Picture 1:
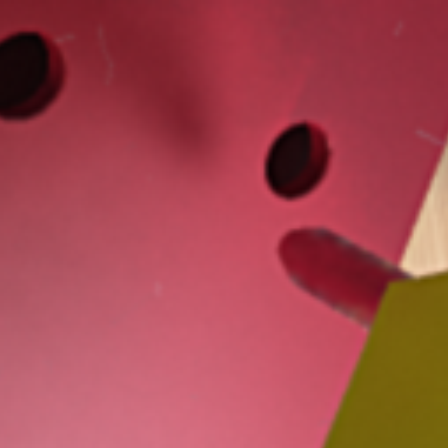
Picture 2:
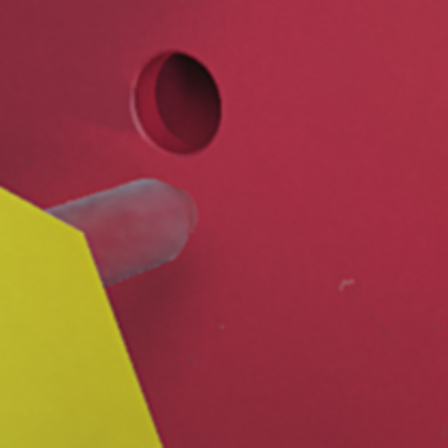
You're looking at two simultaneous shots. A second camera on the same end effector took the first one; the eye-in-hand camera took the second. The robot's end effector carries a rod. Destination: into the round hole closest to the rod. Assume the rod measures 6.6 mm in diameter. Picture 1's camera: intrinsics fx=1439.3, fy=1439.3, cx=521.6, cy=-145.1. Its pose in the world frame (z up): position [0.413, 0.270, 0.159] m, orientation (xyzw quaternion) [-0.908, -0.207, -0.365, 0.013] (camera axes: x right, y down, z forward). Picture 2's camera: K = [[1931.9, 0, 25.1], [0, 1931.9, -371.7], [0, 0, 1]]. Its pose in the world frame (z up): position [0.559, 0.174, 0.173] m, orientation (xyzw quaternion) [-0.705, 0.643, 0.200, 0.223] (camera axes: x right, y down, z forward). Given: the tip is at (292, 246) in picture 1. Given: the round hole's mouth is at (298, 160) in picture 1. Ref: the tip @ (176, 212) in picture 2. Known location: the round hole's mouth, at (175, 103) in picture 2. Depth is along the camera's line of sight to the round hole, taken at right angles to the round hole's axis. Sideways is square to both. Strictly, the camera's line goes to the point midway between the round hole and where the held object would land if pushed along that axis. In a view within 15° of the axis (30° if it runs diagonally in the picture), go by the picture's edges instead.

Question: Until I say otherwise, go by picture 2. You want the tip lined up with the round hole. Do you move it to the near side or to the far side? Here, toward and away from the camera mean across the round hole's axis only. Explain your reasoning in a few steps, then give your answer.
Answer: Picture 2: tip at (176, 212), round hole at (175, 103)
Picture 1: tip at (292, 246), round hole at (298, 160)
Let g be the gap along the axis, d the offset away from picture 2's camera, and s the offset downward in picture 2
s ≈ 8.4 mm
In picture 2 it looks 2.3 mm out along the axis: 0.53 g + 0.85 d - 0.04 s = 2.3
In picture 1 it looks 3.7 mm out along the axis: 0.62 g - 0.45 d - 0.64 s = 3.7
Solving: g = 11.6 mm, d = -4.1 mm
Answer: Far side

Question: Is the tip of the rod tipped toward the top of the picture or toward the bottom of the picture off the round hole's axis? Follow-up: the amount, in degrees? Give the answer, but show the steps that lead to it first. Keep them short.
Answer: Tip at (176, 212)
10 mm back along its center line: (110, 236)
If it were straight, that would be at (111, 237)
The difference has a component of 1.2 px toward the top of the picture
At about 13.64 px/mm, that's 1.2 / 13.64 = 0.1 mm
Its tail end leans asin(0.1 / 10) = 1° that way, so its tip points toward the bottom of the picture
Answer: Down, 1°

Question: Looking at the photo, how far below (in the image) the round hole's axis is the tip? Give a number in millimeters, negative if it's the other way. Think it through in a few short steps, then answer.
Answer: Tip at (176, 212), round hole at (175, 103)
Gap along the axis ≈ 11.7 mm
Pushed straight in, it lands at (245, 186)
Its miss has a component of 100.5 px toward the bottom of the picture
Scale that way ≈ 11.93 px/mm
Offset = 100.5 / 11.93 = 8.4 mm
Answer: 8.4
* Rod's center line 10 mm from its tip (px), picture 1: (347, 277)
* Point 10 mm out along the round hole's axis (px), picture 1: (348, 186)
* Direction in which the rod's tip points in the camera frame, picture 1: [-0.67, -0.12, 0.73]
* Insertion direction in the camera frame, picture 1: [-0.67, -0.13, 0.73]
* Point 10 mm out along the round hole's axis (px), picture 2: (115, 120)
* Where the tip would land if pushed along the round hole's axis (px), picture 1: (235, 212)
